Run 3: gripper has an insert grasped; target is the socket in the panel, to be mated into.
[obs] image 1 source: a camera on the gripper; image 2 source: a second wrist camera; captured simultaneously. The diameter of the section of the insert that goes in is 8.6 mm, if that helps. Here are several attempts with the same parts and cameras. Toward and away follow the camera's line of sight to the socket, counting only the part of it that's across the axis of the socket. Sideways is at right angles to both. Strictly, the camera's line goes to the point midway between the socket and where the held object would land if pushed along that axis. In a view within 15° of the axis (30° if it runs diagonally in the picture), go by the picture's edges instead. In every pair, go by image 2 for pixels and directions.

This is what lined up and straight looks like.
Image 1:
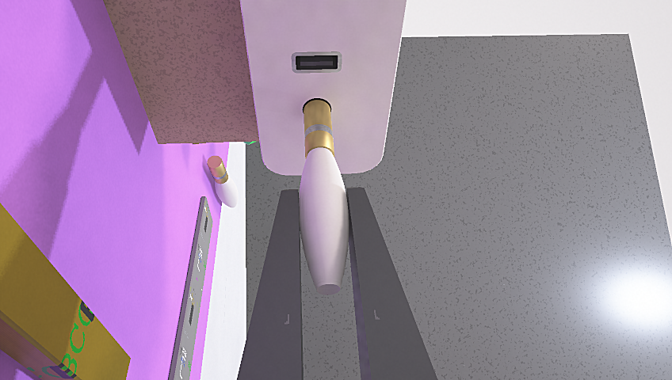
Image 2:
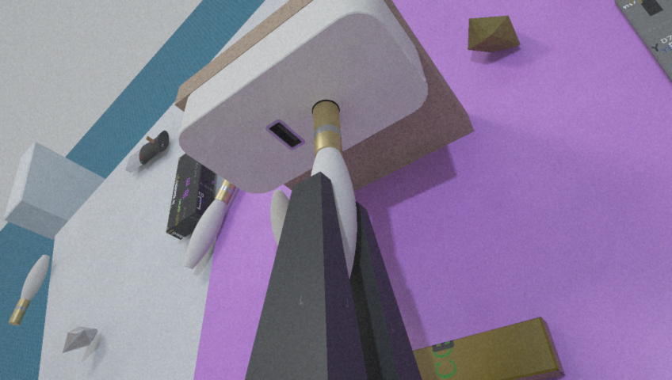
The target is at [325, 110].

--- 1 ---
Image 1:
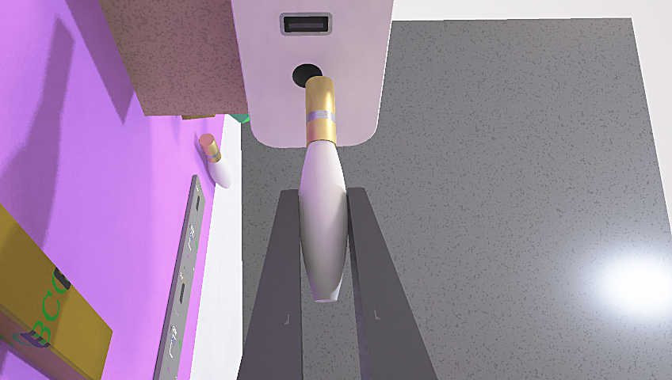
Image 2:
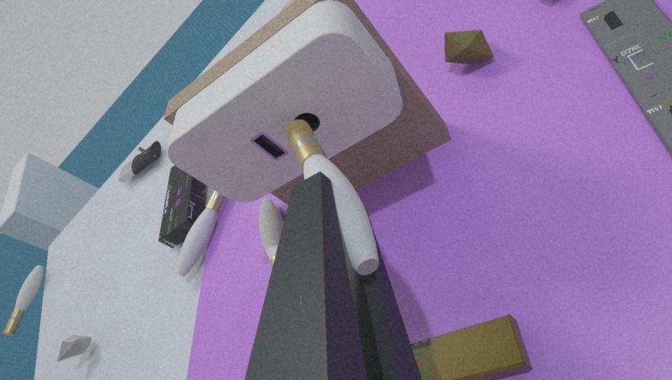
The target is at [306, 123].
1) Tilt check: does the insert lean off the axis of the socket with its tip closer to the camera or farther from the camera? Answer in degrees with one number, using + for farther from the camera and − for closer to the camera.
10.2
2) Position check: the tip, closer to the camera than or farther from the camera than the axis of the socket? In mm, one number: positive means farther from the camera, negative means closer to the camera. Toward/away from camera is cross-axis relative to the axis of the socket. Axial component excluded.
-1.9

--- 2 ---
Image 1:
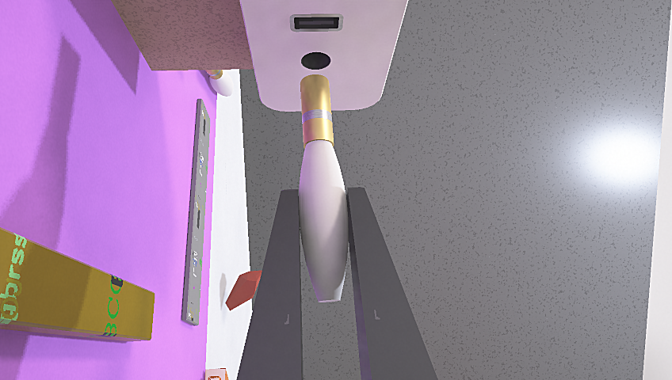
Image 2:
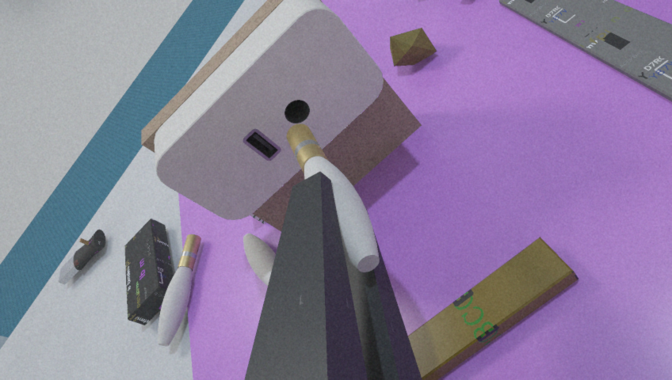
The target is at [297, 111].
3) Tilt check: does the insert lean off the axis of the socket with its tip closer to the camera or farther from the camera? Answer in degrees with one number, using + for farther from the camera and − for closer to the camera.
1.1
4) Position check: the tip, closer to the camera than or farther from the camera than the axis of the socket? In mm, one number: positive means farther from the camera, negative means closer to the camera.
1.9

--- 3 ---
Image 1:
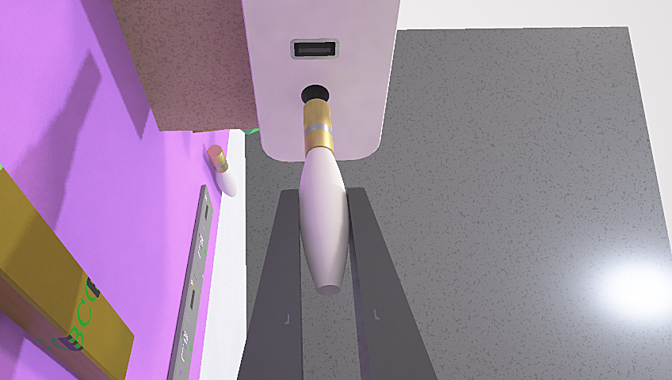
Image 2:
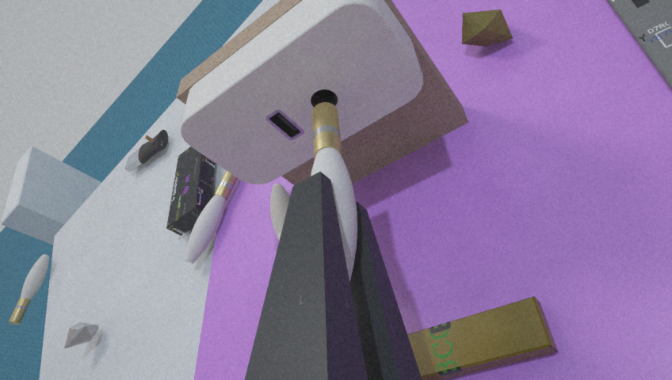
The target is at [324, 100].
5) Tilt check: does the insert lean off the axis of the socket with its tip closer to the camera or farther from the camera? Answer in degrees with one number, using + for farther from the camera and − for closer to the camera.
0.3
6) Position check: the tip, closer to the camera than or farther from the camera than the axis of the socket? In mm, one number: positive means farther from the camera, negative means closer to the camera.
-0.1

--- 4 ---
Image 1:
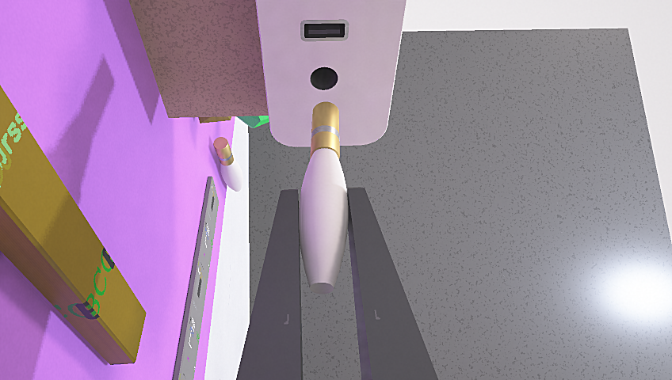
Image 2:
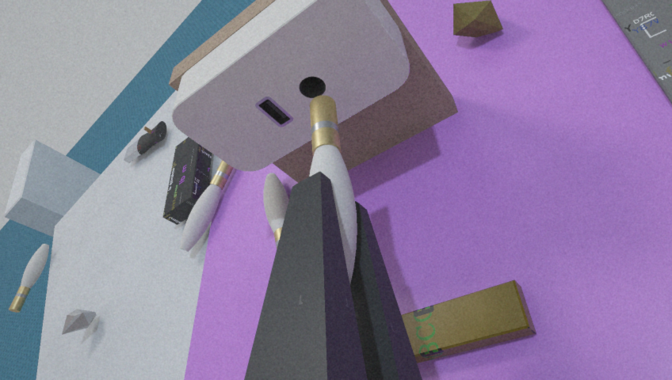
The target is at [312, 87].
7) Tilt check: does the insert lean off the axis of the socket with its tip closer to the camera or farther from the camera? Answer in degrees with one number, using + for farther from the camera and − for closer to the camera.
-4.0
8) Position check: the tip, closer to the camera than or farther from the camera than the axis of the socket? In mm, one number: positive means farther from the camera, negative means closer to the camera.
-2.3

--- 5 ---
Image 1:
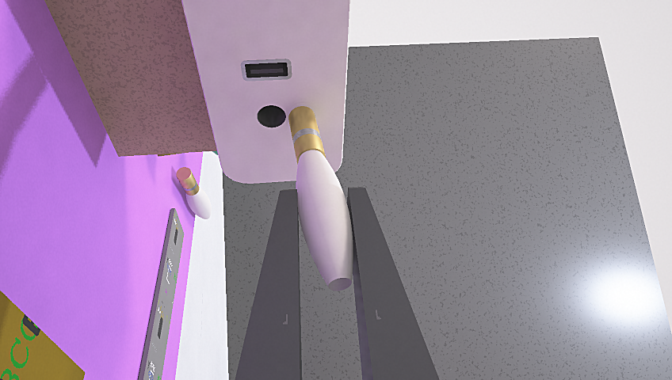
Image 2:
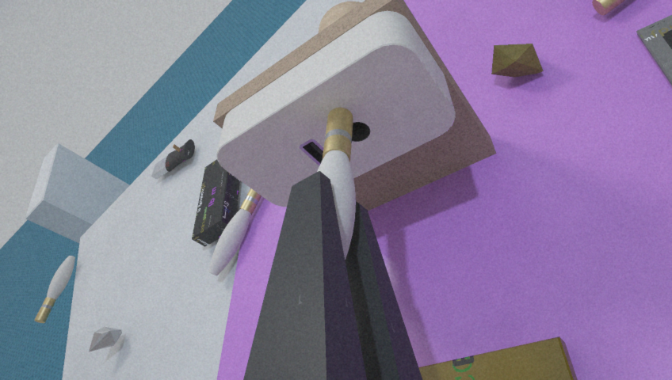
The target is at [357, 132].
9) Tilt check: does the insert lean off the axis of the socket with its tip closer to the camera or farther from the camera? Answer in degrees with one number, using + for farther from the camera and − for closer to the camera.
2.5
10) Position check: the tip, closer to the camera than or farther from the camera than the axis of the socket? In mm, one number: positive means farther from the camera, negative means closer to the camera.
-8.0
